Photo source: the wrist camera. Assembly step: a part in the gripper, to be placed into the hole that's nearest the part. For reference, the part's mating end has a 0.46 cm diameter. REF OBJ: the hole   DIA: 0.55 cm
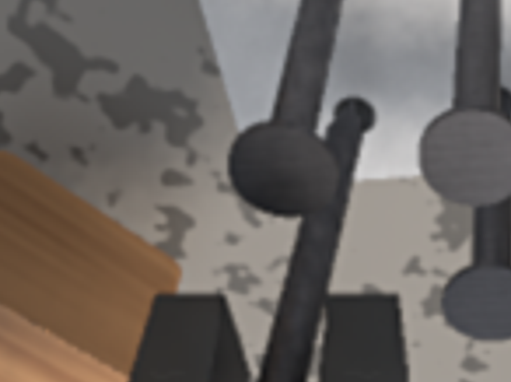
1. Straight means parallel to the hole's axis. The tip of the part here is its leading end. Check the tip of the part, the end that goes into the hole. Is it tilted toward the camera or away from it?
Away from it

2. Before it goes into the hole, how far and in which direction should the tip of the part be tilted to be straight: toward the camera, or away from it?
2° toward the camera

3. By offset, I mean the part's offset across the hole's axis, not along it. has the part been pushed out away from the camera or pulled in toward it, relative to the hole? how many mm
pulled in toward the camera, 2 mm

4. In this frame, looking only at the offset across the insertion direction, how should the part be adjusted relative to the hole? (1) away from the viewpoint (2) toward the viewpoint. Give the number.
1

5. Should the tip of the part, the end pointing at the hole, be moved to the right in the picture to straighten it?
No

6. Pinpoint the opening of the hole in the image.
(354, 115)

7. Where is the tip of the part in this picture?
(351, 104)

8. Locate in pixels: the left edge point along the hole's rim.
(333, 111)

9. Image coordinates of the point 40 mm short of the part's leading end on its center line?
(297, 319)

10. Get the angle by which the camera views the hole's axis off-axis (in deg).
34 degrees

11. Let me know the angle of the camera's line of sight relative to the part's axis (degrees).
32 degrees

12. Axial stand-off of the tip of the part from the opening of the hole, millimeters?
1 mm

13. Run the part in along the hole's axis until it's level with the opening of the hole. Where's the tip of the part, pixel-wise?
(353, 98)
